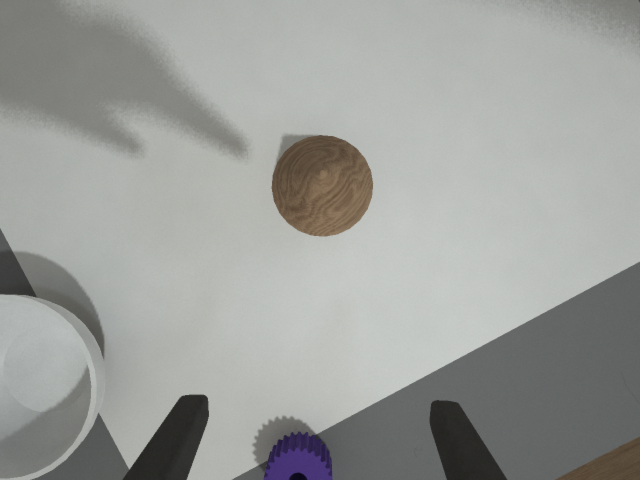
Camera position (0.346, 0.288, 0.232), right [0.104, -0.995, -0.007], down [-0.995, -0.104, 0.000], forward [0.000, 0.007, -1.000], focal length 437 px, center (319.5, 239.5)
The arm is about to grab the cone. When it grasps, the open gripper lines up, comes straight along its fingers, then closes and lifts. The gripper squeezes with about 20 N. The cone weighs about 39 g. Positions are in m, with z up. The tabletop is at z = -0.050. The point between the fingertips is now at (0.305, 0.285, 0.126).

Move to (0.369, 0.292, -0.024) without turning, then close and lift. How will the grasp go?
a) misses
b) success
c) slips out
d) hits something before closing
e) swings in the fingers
c

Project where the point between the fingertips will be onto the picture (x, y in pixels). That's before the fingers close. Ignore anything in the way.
(321, 200)

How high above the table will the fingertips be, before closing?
0.026 m

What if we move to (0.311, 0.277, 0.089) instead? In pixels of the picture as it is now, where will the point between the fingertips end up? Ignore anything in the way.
(345, 350)

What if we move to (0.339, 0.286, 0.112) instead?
(327, 267)

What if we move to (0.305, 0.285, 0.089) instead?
(317, 366)
